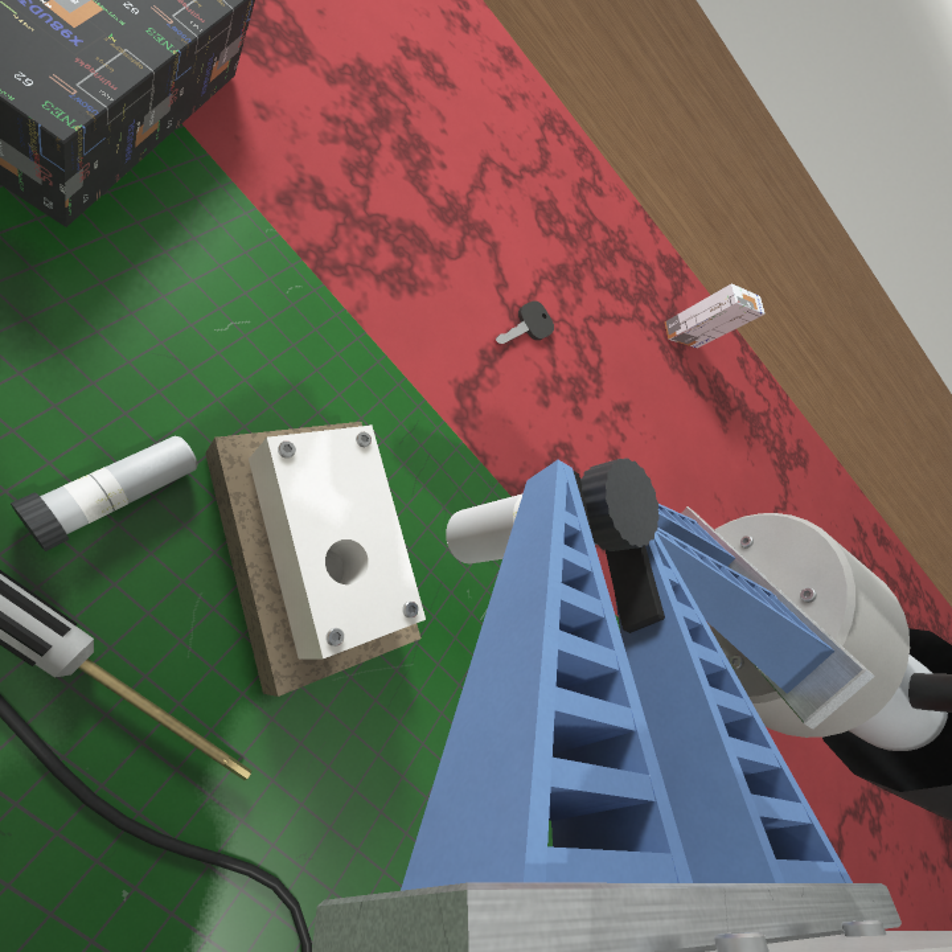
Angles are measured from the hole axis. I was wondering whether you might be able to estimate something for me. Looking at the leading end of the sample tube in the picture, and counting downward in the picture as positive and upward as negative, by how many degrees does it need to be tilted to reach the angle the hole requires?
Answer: +4°

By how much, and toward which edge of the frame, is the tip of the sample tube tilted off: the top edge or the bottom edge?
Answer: 4° toward the top edge

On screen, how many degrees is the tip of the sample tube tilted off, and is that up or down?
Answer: 4°, up

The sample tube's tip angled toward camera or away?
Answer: toward

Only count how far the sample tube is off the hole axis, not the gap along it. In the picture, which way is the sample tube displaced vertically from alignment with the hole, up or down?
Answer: Down

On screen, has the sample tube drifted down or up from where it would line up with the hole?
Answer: Down

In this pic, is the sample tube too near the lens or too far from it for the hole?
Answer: Too far

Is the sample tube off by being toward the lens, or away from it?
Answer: Away from the lens, 7.5 mm.
